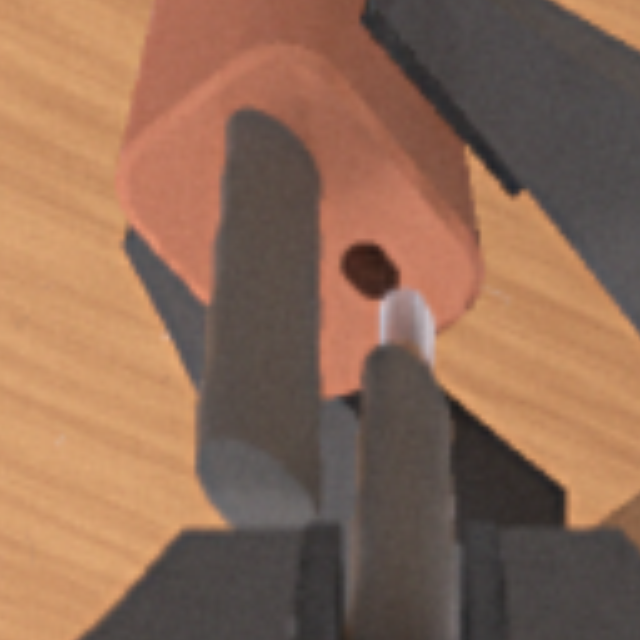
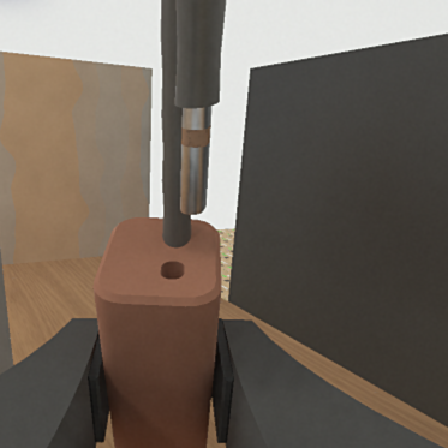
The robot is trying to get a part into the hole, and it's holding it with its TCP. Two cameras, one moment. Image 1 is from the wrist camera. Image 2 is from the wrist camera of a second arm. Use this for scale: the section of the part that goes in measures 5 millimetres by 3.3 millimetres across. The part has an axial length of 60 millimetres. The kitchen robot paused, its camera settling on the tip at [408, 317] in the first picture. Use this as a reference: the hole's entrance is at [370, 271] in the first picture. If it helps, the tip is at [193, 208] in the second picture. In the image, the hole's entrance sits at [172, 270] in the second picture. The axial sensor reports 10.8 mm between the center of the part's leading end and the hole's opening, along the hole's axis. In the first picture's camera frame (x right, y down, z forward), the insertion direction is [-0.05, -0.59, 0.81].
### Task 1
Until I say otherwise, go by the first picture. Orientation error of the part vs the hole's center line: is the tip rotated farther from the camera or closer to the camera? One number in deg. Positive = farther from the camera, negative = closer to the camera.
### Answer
4

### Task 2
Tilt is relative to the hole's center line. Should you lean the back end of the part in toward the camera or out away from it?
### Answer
away

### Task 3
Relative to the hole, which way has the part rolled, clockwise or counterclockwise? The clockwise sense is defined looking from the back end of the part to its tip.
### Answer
clockwise

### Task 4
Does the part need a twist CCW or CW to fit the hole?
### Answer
It needs a 14° twist CCW.

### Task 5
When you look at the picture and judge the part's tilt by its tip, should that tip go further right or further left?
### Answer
The tip should go further left.

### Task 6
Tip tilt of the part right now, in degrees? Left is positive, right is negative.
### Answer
-2°

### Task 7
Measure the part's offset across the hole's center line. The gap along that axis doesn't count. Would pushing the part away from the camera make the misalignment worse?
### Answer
No

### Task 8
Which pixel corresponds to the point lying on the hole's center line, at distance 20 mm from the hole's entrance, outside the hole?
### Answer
[376, 400]

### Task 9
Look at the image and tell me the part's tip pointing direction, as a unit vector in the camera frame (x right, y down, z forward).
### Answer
[0.00, -0.54, 0.84]

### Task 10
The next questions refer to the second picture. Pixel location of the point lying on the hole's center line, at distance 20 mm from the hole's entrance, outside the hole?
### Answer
[173, 142]

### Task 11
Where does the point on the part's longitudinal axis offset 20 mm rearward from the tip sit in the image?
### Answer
[199, 46]

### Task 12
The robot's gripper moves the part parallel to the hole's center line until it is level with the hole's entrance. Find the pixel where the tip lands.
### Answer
[190, 271]

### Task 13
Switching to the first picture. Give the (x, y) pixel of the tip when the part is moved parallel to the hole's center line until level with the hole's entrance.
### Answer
[402, 252]

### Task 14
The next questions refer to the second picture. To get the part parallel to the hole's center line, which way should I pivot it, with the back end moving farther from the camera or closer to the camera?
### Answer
closer

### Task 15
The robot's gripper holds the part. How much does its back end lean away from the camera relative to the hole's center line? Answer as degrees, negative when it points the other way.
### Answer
4
